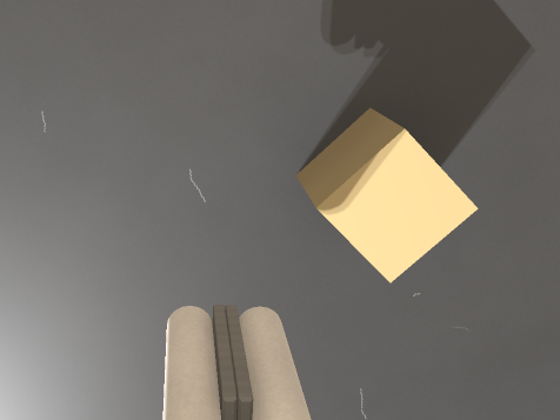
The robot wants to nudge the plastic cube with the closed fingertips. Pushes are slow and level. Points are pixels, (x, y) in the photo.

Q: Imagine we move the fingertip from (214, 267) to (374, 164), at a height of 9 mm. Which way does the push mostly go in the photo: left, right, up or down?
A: right

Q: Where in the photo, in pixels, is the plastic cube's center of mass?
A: (379, 190)

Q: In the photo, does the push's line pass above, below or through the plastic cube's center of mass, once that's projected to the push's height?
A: Above it

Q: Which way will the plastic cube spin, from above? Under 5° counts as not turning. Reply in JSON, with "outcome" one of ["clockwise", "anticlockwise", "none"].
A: {"outcome": "clockwise"}
